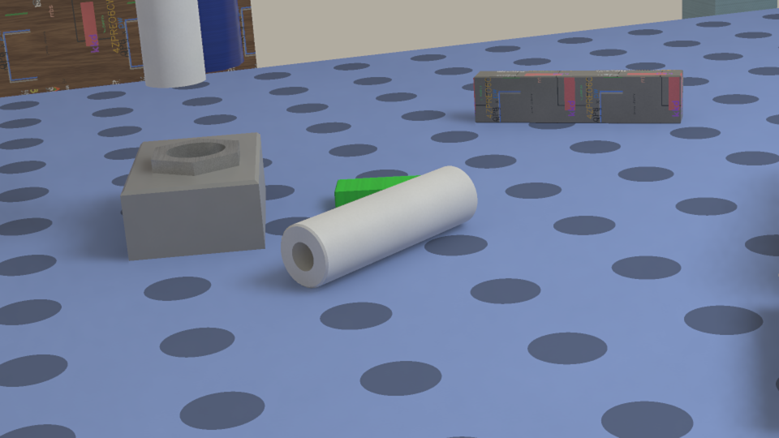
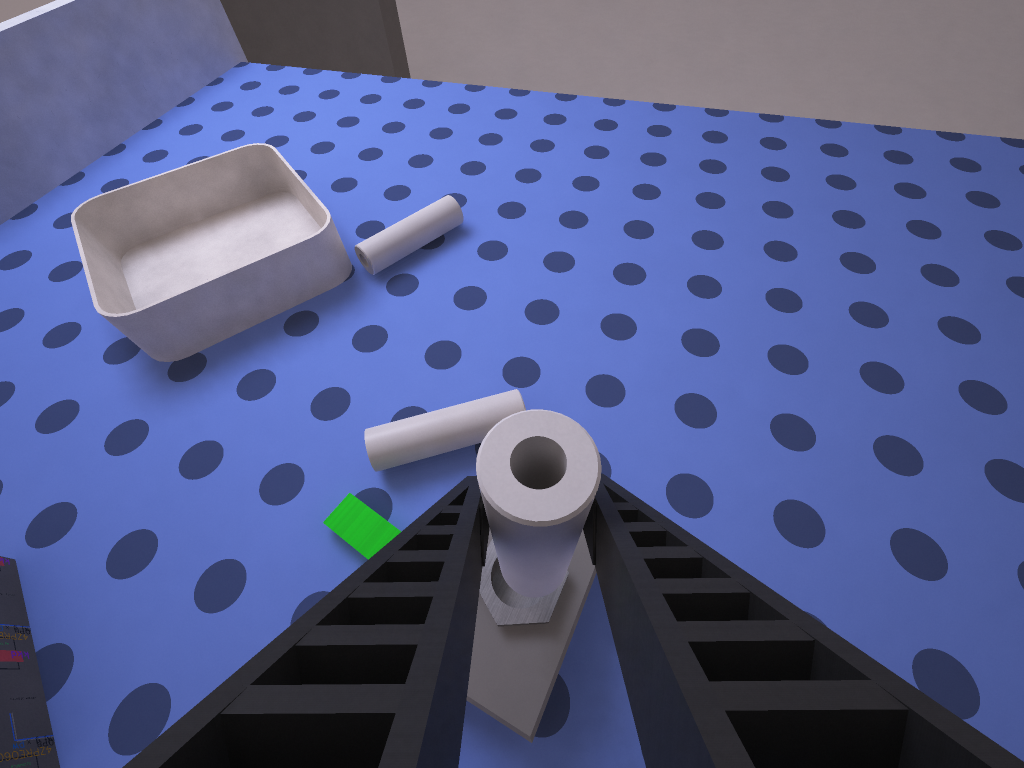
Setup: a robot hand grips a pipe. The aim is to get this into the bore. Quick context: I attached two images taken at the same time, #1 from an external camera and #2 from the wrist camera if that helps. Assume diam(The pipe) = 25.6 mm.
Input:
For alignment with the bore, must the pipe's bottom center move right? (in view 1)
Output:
Yes
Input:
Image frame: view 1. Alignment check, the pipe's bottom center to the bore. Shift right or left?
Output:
Right
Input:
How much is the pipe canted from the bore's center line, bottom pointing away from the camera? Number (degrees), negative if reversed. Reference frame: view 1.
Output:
0.0
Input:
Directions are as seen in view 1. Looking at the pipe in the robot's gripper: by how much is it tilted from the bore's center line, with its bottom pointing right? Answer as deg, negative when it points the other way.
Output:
0.0
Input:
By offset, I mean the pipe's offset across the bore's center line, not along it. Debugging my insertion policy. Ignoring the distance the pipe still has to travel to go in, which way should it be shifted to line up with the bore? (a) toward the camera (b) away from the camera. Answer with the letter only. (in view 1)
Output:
b
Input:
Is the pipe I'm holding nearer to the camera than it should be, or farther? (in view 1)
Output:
It's nearer than it should be.
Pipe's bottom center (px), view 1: (175, 81)
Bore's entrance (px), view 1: (195, 149)
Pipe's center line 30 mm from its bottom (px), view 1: (167, 11)
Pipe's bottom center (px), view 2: (533, 560)
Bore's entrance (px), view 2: (520, 575)
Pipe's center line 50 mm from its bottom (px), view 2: (535, 521)
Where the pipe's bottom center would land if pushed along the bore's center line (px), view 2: (532, 576)
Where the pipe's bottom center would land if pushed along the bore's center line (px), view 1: (184, 152)
